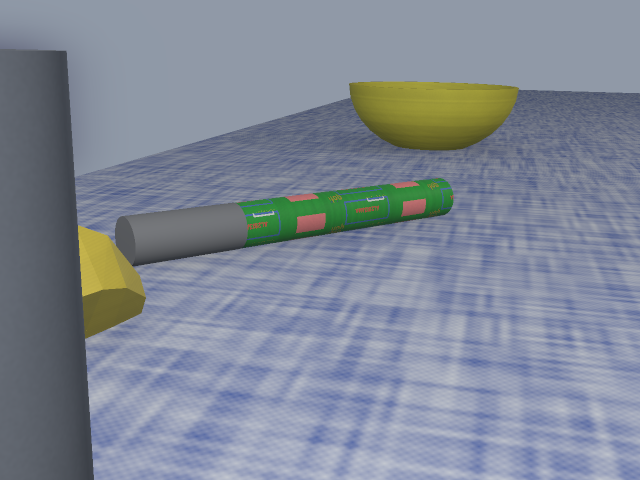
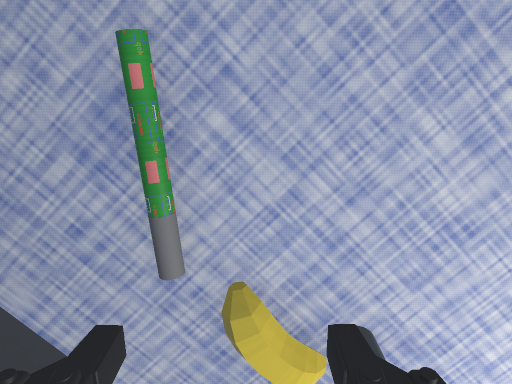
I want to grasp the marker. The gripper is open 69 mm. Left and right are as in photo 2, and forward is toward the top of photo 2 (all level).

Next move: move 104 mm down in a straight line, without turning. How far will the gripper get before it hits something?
About 88 mm
